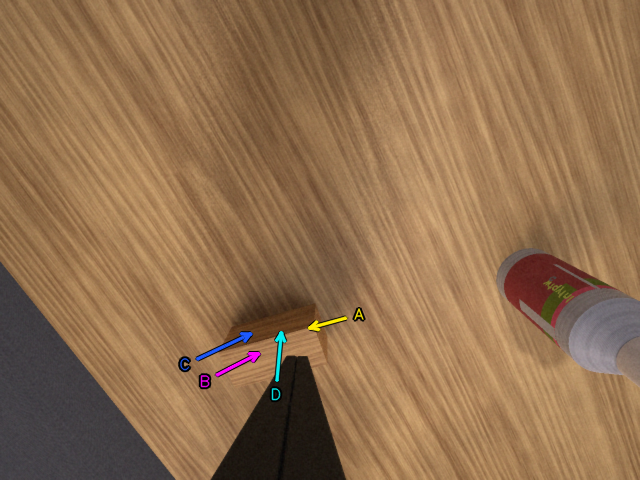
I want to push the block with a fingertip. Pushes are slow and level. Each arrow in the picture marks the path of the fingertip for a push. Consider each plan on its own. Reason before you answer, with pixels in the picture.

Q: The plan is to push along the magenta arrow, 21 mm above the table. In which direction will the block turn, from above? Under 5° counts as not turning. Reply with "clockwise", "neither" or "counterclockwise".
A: Center of mass: [276, 344]
Path: [217, 374] to [258, 353]
The line of the push goes through the center of mass.
That leaves almost no lever to turn it.
Answer: neither

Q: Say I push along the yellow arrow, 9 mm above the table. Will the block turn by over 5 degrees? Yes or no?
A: Center of mass: [276, 344]
Path: [345, 318] to [309, 327]
The line of the push goes through the center of mass.
That leaves almost no lever to turn it.
Answer: No
